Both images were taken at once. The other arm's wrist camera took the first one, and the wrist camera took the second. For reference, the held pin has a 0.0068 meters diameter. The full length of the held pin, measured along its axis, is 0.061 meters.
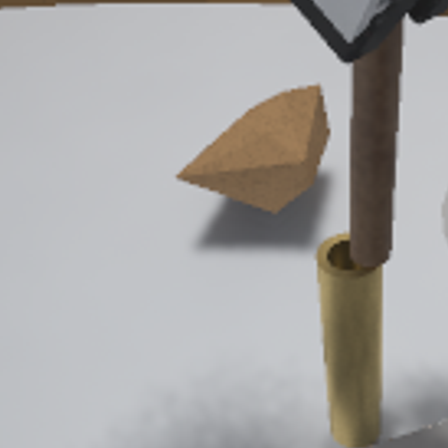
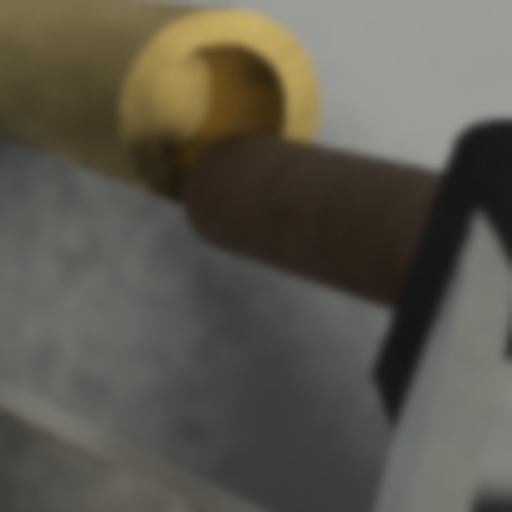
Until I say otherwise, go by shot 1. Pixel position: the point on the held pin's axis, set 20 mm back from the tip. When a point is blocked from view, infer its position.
(373, 149)
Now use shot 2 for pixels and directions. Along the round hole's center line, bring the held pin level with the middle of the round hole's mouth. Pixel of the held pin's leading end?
(226, 186)
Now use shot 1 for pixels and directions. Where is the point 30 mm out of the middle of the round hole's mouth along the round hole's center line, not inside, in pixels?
(345, 101)
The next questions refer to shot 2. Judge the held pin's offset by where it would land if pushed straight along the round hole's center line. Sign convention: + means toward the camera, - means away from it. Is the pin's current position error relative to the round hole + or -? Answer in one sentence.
The error is -.
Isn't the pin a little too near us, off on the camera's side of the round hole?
No
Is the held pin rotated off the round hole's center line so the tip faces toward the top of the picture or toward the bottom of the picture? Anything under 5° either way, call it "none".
none
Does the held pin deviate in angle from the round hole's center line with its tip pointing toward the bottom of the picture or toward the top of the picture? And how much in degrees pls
1° down
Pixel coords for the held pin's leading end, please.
(242, 192)
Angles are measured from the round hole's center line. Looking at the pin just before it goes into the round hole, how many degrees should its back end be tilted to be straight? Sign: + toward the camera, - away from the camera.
+2°
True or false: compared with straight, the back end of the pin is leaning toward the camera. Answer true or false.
false
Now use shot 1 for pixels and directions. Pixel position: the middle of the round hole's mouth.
(349, 254)
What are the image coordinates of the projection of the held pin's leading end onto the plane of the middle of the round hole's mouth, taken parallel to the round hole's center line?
(370, 264)
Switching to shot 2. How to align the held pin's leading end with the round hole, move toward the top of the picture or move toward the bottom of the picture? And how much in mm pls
4 mm up
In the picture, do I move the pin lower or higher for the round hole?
Move it higher in the picture.
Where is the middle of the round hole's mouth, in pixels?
(220, 111)
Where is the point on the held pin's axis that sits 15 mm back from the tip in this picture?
(358, 224)
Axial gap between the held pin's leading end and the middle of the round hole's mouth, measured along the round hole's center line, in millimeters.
3 mm
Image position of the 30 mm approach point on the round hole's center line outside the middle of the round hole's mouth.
(442, 167)
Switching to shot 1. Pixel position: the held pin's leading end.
(370, 252)
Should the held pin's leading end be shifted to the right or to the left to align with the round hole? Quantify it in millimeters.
3 mm left
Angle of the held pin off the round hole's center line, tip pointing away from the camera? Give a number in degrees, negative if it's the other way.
-2
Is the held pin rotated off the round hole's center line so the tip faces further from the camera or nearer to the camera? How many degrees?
2° nearer
